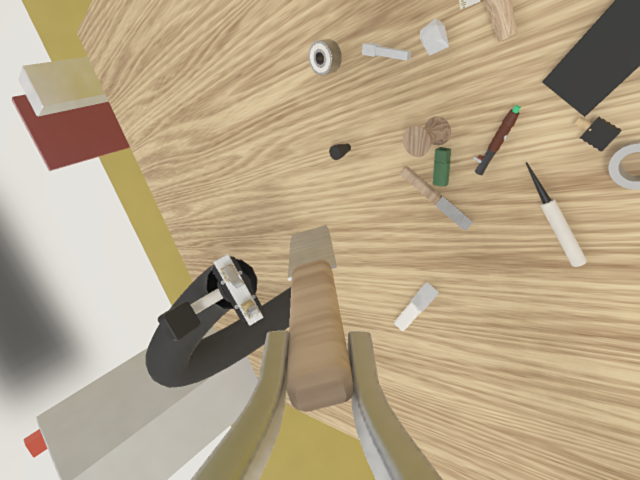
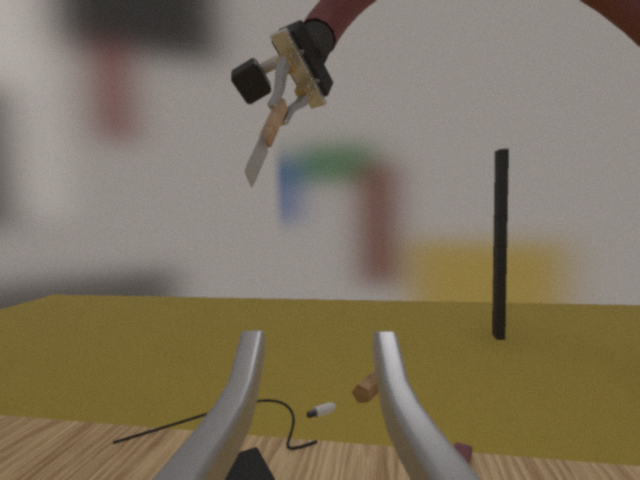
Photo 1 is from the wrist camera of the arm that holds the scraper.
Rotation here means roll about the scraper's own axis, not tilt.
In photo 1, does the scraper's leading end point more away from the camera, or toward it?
away
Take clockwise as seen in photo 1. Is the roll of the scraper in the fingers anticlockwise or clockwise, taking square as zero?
anticlockwise
